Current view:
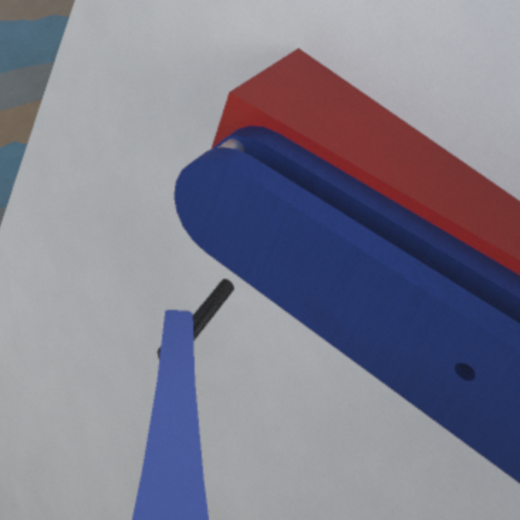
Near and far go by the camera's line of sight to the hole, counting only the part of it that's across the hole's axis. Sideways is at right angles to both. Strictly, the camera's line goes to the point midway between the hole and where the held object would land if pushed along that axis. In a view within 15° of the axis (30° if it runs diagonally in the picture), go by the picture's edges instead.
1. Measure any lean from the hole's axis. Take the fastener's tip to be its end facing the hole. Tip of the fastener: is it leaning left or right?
Left.
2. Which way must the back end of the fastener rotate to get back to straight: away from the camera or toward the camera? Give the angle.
Toward the camera, 4°
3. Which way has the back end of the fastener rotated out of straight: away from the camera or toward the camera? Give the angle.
Away from the camera, 4°
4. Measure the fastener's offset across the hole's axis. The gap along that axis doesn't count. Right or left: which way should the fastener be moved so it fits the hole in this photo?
right
